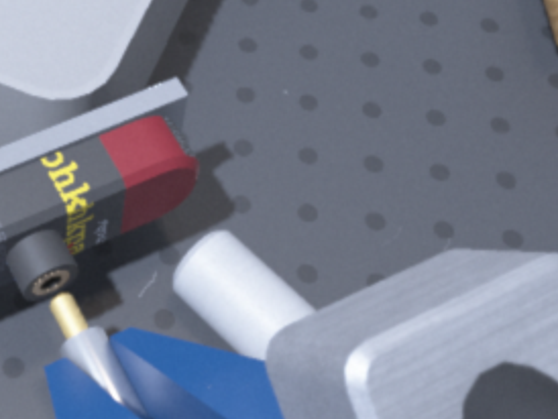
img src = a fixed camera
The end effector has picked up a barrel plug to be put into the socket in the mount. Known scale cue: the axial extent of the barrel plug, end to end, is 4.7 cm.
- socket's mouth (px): [51, 282]
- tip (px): [59, 298]
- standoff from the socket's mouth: 4.2 mm
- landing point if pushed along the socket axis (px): [51, 282]
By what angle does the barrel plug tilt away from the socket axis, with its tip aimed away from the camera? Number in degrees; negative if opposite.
0
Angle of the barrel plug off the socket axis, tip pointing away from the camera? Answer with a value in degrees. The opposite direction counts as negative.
0
